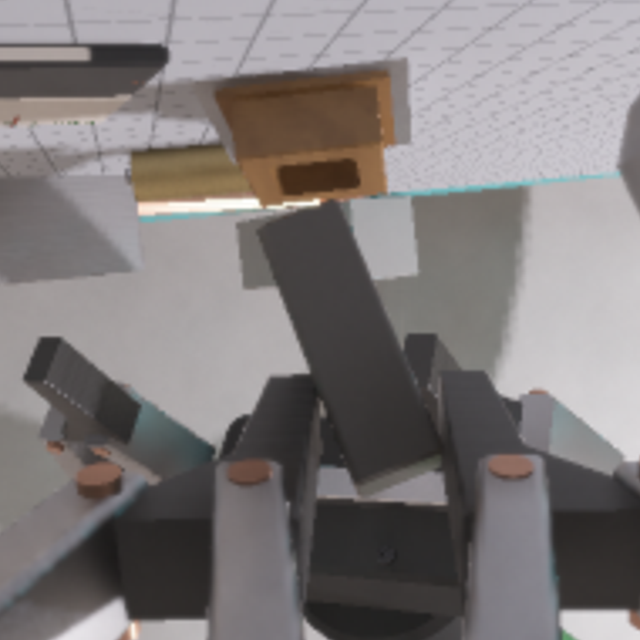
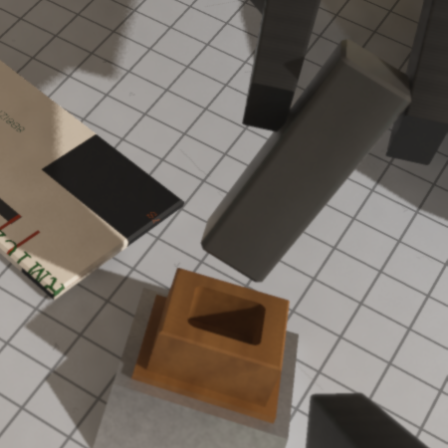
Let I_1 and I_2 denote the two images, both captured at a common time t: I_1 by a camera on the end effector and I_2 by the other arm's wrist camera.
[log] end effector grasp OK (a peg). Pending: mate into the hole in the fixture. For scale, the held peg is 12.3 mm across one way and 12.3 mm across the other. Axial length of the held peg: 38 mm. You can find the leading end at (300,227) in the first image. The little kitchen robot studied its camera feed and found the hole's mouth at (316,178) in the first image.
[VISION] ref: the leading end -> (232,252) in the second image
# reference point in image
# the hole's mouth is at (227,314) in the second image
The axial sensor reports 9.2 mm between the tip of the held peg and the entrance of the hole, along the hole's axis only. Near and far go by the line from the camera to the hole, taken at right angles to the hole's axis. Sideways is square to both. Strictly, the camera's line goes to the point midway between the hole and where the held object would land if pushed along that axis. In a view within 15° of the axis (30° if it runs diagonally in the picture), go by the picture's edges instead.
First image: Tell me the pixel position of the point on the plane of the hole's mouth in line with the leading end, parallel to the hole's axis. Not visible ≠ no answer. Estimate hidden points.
(295,167)
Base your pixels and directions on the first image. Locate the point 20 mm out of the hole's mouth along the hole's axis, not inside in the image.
(327,307)
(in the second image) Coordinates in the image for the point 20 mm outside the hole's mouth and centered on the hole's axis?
(264,219)
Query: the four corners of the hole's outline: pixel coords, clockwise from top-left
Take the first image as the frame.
(267,167), (355,157), (361,188), (280,196)
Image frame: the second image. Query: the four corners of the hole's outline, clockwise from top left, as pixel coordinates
(196,284), (266,305), (260,347), (186,325)
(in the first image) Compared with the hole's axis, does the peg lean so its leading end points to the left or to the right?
Left
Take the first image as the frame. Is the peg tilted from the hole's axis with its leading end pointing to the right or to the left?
Left
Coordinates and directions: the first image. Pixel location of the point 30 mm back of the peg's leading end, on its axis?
(378,421)
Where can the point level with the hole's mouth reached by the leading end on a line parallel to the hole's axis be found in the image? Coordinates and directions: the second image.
(216,294)
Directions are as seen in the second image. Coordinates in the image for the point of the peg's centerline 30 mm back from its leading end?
(344,109)
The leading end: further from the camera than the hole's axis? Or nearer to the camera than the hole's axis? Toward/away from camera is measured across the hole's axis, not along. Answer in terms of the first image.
Nearer
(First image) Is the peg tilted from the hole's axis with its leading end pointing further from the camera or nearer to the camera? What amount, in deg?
Further, 7°
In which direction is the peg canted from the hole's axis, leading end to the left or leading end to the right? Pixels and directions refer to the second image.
Left
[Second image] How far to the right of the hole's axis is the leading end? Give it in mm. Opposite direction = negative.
-3
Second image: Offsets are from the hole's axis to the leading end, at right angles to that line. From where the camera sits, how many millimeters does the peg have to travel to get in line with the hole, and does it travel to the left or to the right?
3 mm, to the right
